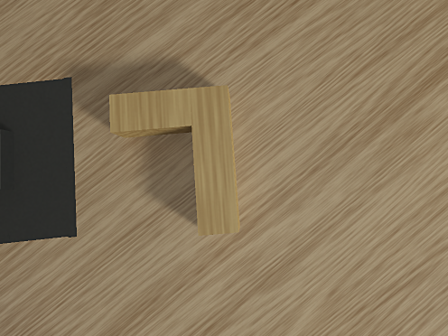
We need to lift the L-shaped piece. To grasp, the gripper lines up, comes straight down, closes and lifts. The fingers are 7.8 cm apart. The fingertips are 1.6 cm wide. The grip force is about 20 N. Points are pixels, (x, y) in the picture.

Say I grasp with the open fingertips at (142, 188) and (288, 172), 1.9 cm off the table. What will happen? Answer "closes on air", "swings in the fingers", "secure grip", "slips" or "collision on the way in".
secure grip
